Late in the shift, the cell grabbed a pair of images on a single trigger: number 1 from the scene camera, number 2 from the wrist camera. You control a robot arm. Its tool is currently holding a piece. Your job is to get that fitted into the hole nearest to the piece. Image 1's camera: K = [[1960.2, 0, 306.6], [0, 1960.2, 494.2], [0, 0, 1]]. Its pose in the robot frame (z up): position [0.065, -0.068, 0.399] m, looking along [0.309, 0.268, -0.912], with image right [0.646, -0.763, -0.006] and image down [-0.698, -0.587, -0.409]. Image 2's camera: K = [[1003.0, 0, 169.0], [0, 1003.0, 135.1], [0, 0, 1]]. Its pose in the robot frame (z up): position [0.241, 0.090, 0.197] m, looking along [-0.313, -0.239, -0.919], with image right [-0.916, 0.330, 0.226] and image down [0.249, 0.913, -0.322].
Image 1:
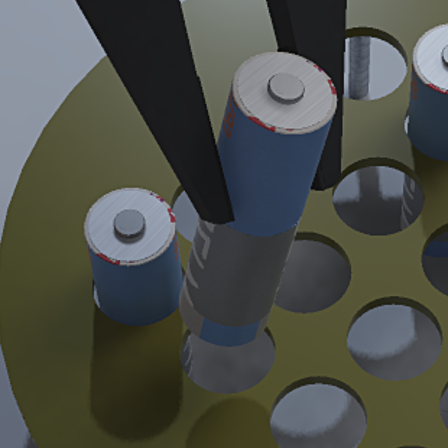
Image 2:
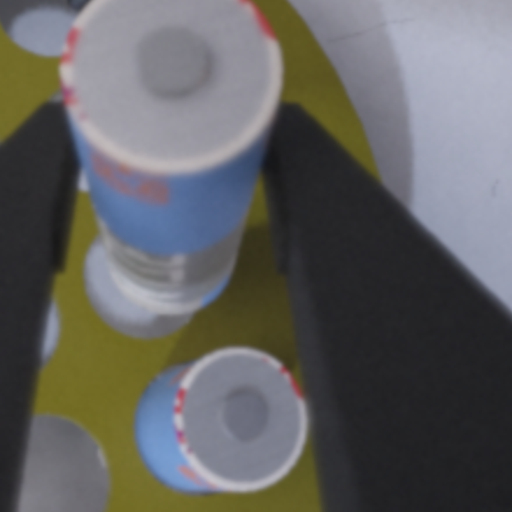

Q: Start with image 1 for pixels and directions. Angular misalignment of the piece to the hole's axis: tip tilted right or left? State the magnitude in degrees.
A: Left, 12 degrees

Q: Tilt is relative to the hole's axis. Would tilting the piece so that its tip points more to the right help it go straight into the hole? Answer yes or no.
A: yes

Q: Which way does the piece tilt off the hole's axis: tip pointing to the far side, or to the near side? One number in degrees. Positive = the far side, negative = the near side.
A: -5

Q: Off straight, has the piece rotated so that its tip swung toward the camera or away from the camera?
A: Toward the camera
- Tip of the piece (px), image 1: (223, 309)
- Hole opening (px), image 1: (227, 350)
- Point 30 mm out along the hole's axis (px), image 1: (220, 276)
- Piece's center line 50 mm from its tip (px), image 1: (269, 147)
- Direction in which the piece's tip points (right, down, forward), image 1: [-0.20, 0.49, 0.85]
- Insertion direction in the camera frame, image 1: [0.01, 0.41, 0.91]
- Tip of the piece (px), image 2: (170, 251)
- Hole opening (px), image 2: (146, 275)
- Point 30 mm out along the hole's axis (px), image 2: (192, 230)
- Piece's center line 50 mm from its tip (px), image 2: (171, 129)
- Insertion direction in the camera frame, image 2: [-0.23, 0.32, 0.92]
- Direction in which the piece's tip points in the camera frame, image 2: [0.00, 0.34, 0.94]
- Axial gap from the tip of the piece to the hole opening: 17 mm
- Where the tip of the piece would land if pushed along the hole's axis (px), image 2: (146, 274)
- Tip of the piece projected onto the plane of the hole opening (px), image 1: (227, 351)

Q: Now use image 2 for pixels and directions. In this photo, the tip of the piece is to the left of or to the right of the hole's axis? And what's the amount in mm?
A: 0 mm
